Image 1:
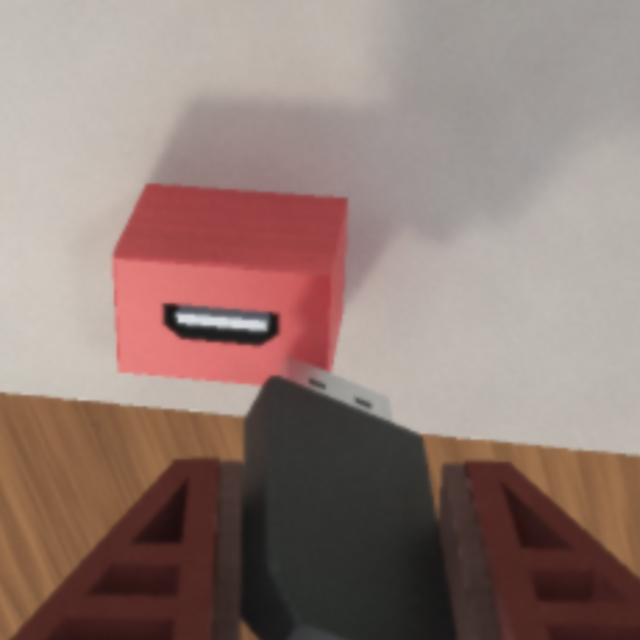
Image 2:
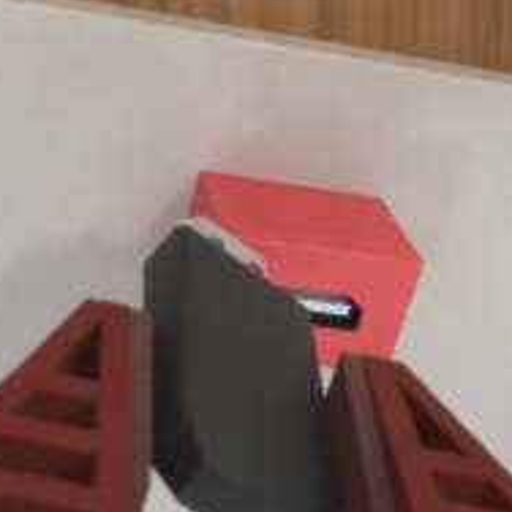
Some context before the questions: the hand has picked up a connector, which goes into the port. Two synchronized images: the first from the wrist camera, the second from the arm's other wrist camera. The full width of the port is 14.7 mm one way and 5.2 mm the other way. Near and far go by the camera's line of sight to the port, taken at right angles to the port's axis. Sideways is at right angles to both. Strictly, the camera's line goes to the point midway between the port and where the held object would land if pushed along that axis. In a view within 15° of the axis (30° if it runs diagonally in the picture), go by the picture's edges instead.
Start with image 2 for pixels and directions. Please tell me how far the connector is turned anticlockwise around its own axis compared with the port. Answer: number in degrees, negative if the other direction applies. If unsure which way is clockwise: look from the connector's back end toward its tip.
-25

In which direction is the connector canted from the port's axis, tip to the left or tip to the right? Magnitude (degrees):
9 degrees right

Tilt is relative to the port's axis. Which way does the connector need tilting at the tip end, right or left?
Left

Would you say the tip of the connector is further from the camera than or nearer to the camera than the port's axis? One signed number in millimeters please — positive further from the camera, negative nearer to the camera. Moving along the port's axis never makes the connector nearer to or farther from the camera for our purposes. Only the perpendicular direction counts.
-14.2
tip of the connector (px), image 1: (330, 389)
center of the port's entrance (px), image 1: (220, 325)
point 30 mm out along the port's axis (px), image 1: (171, 475)
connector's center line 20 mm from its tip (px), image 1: (337, 482)
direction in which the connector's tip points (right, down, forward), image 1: [0.04, -0.43, 0.90]
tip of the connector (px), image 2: (223, 249)
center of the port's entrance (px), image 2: (310, 308)
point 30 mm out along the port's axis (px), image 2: (378, 445)
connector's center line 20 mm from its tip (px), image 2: (231, 338)
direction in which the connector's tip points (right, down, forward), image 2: [0.04, -0.43, 0.90]
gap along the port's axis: 1.1 mm
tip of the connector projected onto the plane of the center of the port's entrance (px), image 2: (222, 245)
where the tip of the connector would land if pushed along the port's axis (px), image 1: (331, 384)

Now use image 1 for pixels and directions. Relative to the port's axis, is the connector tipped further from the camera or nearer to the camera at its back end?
nearer

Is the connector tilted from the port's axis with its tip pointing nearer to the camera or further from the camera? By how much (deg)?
6 degrees further

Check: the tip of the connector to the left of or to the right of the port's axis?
right
